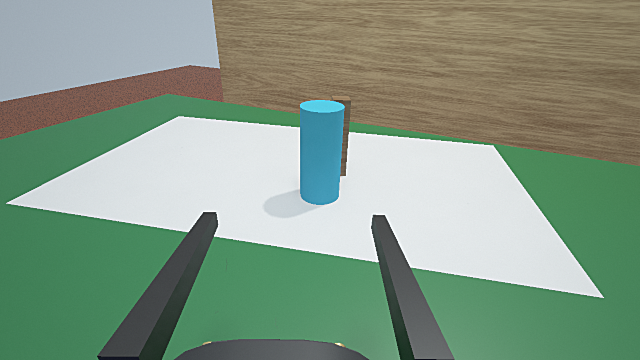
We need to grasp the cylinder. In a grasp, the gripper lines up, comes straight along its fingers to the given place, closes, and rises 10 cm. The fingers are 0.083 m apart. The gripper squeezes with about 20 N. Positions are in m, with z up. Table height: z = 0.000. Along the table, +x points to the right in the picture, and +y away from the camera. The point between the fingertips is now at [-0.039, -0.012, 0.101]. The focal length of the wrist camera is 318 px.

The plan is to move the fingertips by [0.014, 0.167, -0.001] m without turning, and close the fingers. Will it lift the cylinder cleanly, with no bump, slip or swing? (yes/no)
no

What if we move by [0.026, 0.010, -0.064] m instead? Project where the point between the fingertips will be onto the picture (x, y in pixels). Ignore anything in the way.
[335, 291]

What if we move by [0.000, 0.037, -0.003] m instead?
[299, 189]

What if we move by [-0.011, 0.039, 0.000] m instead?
[282, 183]

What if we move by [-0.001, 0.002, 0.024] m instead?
[292, 177]

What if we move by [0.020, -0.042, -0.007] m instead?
[333, 290]

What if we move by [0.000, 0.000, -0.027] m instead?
[295, 257]

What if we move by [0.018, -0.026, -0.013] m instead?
[328, 273]

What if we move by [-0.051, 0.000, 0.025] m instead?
[191, 177]
